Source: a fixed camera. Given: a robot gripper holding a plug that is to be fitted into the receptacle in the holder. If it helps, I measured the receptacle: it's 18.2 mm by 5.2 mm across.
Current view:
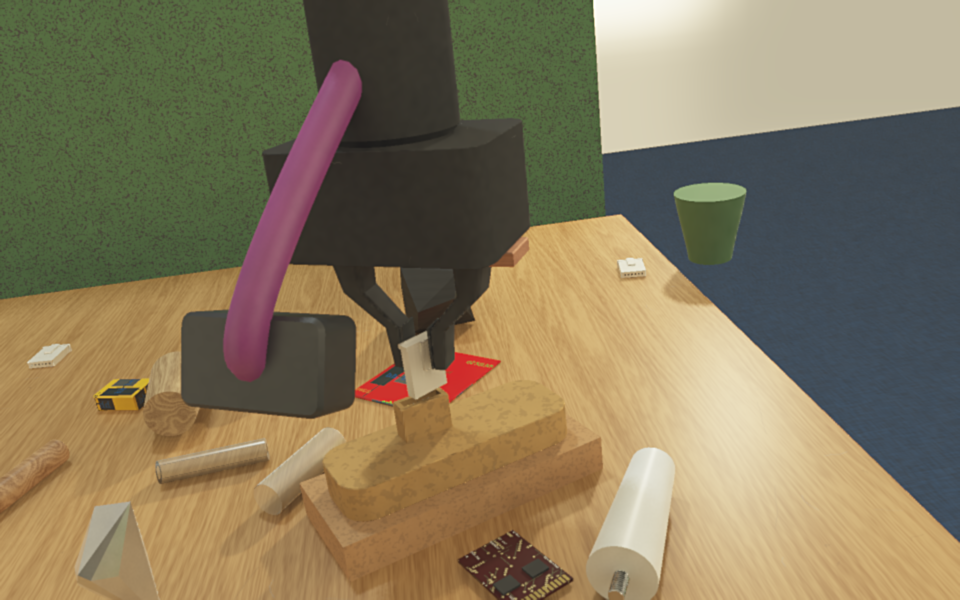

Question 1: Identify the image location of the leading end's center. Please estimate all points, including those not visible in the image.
[428, 389]
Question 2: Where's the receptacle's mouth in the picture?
[420, 397]
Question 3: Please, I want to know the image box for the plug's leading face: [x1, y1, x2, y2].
[408, 379, 447, 400]
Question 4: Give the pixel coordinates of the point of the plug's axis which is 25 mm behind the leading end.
[420, 339]
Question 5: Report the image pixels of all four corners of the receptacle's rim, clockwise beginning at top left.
[399, 402], [435, 389], [441, 393], [404, 406]
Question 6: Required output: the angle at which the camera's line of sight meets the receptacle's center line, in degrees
62°
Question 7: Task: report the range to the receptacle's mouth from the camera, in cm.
36.5 cm
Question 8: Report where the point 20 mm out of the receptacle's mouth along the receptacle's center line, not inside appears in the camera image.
[414, 357]
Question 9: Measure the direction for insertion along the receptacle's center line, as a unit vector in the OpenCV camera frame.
[0.11, 0.92, 0.37]
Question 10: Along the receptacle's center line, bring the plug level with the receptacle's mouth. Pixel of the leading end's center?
[428, 395]
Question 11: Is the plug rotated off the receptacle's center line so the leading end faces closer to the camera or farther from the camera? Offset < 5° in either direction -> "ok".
ok
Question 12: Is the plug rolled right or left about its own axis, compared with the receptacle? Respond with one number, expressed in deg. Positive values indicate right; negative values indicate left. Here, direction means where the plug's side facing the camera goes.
13
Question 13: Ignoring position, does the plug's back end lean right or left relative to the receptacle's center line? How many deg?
0°
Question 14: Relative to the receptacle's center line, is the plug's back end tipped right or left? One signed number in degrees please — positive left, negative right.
0
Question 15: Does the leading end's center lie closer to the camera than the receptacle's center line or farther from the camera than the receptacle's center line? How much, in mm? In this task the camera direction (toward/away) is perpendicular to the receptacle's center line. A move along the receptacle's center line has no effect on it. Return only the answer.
farther, 0.6 mm
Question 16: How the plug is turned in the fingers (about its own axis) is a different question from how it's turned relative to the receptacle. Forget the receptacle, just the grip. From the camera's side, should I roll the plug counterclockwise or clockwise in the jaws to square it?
counterclockwise
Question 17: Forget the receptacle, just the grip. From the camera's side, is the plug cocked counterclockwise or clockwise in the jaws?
clockwise
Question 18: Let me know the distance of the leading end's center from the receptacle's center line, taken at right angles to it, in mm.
4.0 mm
